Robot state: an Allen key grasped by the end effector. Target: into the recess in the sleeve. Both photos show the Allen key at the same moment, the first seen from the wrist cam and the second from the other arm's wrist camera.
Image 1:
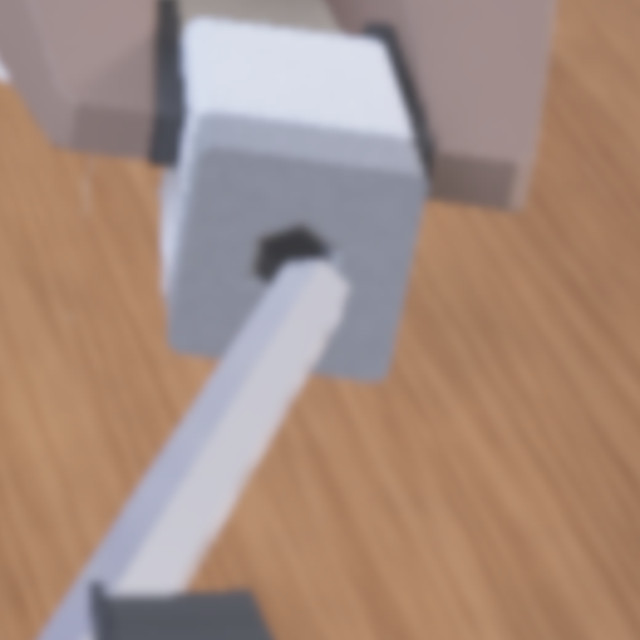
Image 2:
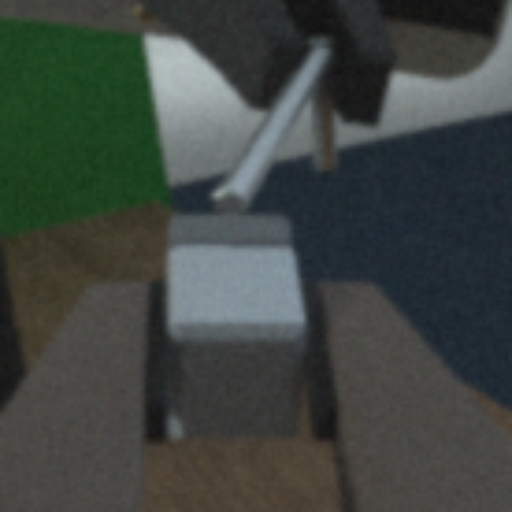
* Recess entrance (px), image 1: (294, 265)
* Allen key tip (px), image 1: (313, 290)
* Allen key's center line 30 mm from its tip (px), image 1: (160, 539)
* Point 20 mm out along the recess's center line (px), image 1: (323, 432)
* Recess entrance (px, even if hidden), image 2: (228, 271)
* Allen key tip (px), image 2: (228, 204)
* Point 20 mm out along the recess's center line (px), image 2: (222, 195)
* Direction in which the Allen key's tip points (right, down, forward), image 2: [-0.30, 0.50, -0.81]
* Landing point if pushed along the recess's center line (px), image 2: (231, 244)
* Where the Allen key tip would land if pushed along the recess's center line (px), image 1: (299, 214)
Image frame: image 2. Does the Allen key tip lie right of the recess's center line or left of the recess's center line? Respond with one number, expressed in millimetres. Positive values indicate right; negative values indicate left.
0.6
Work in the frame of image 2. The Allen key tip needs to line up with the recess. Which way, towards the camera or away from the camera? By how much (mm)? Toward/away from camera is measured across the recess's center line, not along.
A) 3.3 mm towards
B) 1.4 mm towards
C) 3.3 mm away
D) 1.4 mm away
C
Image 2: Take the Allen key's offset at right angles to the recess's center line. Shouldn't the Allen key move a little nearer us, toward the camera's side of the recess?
No
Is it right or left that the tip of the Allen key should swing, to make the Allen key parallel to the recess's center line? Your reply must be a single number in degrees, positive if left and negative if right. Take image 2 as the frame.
-17
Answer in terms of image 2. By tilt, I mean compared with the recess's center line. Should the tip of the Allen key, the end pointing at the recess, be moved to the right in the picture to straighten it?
Yes
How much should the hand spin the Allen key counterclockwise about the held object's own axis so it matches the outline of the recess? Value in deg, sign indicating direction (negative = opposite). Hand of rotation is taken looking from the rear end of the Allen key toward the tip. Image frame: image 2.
5
